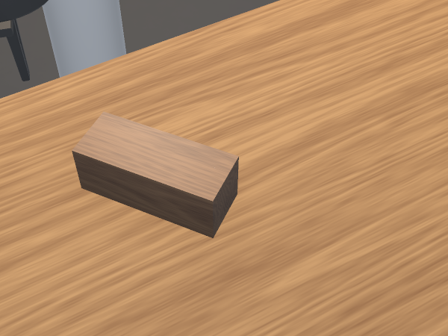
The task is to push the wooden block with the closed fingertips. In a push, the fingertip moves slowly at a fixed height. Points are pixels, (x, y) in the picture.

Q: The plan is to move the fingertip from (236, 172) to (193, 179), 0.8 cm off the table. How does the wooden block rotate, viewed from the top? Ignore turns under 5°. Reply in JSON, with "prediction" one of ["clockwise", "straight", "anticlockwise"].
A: {"prediction": "clockwise"}
